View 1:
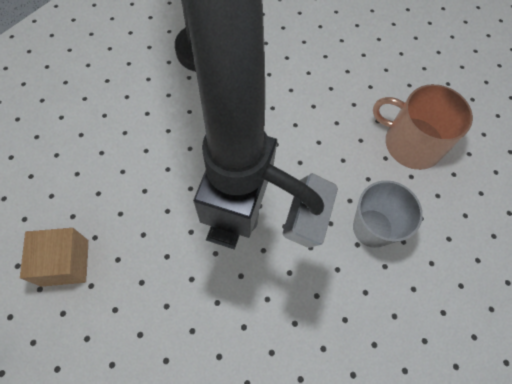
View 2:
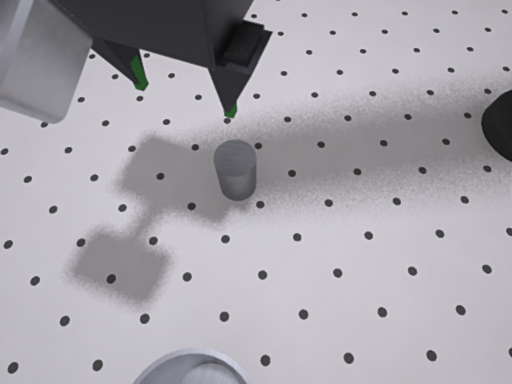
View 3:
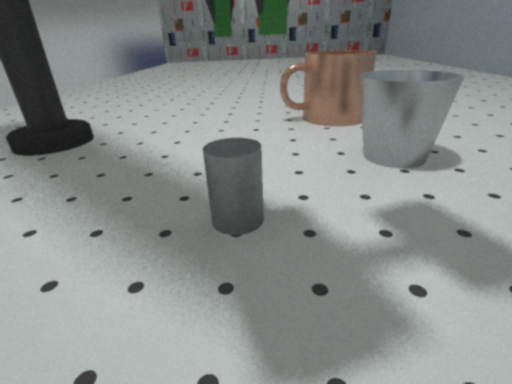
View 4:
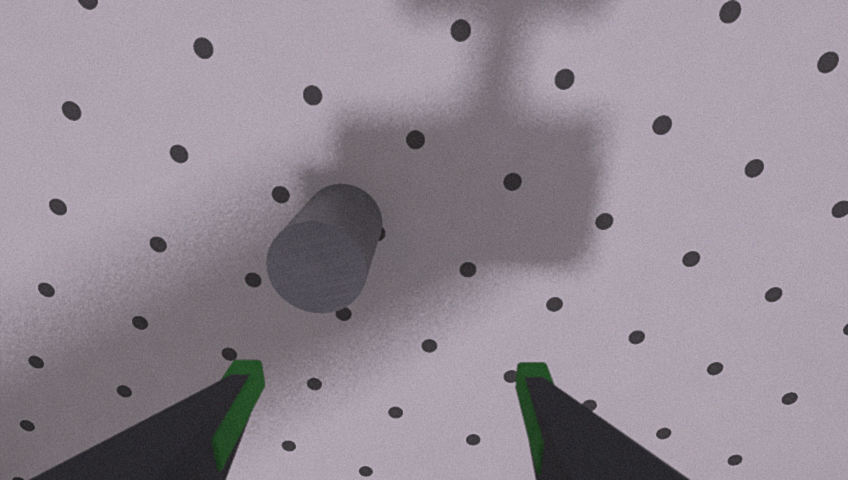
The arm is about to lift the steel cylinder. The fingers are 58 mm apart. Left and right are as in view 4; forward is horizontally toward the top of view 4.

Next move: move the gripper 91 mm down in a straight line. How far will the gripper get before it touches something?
About 59 mm
